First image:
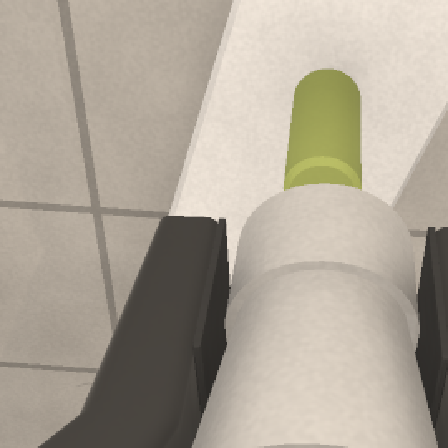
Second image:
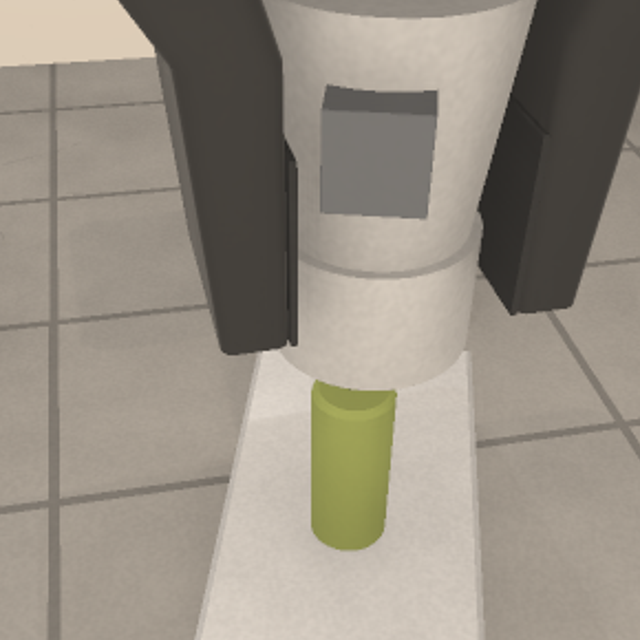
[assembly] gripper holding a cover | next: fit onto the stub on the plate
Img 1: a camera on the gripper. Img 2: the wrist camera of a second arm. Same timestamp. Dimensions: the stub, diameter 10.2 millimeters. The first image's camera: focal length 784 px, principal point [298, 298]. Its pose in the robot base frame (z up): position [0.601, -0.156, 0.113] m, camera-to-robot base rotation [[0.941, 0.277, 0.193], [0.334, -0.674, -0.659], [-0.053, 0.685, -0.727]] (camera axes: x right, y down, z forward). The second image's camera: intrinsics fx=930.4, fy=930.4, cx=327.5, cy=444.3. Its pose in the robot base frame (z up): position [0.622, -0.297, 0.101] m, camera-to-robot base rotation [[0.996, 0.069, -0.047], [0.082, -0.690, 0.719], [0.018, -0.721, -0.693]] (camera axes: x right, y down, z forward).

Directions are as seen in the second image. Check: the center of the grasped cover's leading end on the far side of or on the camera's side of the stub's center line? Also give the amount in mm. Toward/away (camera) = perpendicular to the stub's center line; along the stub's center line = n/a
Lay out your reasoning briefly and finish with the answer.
The second image: leading end at [369, 329], stub at [354, 386]
The first image: leading end at [325, 254], stub at [322, 193]
Let g be the gap along the axis, d the offset away from the second image's camera, and s the offset to the right in the second image
s ≈ 1.3 mm
In the second image it looks 6.3 mm out along the axis: 0.76 g + 0.65 d - 0.01 s = 6.3
In the first image it looks 7.4 mm out along the axis: 0.58 g - 0.78 d + 0.24 s = 7.4
Solving: g = 9.8 mm, d = -1.8 mm
Answer: camera's side, 1.8 mm
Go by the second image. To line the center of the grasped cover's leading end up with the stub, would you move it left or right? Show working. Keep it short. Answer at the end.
Leading end at [369, 329], stub at [354, 386]
Gap along the axis ≈ 9.8 mm
Pushed straight on, it lands at [365, 397]
Its miss has a component of 11.2 px right
Scale that way ≈ 8.47 px/mm
Offset = 11.2 / 8.47 = 1.3 mm
Answer: left
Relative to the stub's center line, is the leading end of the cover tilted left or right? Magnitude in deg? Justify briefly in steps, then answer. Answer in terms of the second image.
Leading end at [369, 329]
30 mm back along its center line: [385, 54]
If it were straight, that would be at [385, 54]
The difference has a component of 0.0 px left
At about 11.4 px/mm, that's 0.0 / 11.4 = 0.0 mm
Its tail end leans asin(0.0 / 30) = 0° that way
Answer: 0°
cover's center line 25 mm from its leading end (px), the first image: [317, 416]
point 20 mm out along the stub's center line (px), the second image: [361, 239]
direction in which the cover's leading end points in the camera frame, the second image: [-0.02, 0.72, 0.69]
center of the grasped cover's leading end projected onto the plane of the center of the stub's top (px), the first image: [327, 206]
